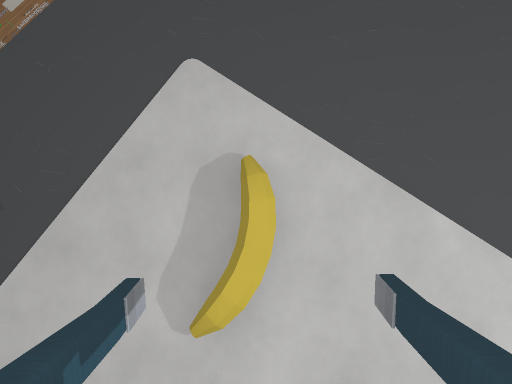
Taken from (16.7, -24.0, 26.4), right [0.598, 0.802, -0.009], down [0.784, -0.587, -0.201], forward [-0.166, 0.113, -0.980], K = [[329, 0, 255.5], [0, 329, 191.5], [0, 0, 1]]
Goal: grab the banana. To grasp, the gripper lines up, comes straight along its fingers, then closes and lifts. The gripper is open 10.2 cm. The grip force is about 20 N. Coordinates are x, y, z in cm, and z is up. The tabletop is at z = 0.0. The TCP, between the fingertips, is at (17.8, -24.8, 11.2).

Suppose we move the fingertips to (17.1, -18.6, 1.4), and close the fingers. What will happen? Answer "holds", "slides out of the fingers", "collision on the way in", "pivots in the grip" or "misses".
collision on the way in
